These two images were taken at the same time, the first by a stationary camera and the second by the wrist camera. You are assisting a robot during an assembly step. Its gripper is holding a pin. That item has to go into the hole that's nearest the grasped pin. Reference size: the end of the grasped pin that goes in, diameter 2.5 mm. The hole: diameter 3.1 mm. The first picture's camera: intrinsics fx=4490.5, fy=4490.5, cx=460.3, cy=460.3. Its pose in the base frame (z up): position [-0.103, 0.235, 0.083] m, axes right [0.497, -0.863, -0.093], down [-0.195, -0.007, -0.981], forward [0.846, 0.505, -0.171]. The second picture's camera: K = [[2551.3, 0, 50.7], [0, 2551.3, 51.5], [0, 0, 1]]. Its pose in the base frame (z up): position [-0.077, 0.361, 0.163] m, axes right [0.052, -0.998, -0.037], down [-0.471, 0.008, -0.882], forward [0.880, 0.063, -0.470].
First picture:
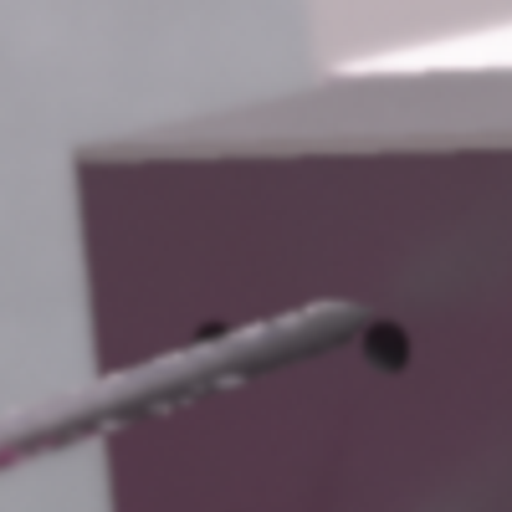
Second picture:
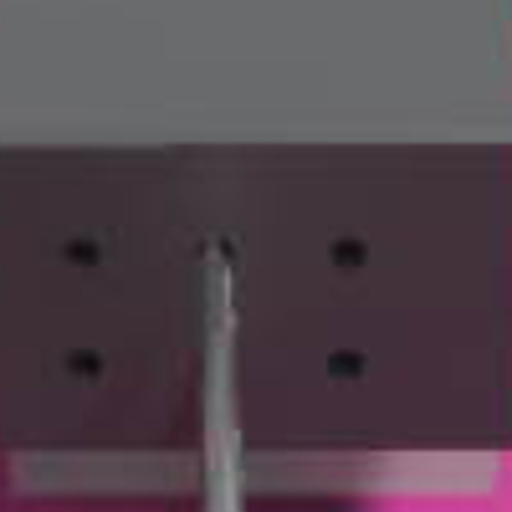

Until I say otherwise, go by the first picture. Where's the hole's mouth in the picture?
(386, 346)
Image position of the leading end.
(369, 311)
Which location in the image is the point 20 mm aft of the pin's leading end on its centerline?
(174, 381)
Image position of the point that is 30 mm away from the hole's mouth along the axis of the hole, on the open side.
(71, 453)
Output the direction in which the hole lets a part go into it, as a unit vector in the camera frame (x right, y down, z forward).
[0.50, -0.19, 0.85]
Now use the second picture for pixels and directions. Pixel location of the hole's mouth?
(213, 255)
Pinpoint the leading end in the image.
(211, 240)
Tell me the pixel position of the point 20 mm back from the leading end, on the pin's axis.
(219, 384)
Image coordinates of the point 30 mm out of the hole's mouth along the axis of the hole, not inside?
(215, 478)
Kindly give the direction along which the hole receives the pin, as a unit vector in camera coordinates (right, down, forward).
[0.05, -0.47, 0.88]
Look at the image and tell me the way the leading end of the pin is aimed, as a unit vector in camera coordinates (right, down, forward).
[0.03, -0.48, 0.88]
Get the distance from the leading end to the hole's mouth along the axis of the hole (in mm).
1
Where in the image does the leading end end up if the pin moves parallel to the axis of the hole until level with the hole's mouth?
(211, 233)
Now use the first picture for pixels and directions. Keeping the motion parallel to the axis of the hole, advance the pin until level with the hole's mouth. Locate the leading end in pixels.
(379, 308)
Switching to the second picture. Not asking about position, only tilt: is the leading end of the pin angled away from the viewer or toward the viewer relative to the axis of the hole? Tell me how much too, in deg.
0.5 degrees toward
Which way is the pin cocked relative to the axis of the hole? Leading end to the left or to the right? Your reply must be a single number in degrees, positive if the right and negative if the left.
-1.4
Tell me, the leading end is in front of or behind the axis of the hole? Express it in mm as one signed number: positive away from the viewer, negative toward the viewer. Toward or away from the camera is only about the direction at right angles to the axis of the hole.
-2
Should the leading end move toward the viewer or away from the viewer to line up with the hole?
Away
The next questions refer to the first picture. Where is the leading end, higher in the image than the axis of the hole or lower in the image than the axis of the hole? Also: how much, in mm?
2 mm higher
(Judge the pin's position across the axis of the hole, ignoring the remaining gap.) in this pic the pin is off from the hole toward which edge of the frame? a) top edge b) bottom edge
a
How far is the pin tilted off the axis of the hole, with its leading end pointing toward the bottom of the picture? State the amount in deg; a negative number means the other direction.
-0.9
